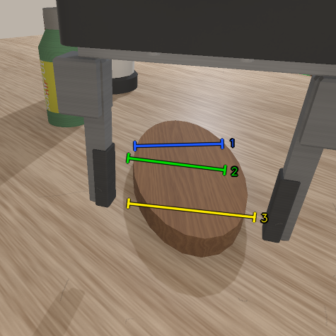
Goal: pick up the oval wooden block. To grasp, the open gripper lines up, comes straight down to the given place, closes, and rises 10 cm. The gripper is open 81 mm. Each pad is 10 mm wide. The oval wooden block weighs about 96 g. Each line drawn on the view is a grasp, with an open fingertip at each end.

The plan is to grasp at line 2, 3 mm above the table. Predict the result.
A finger hits the oval wooden block on the way in.
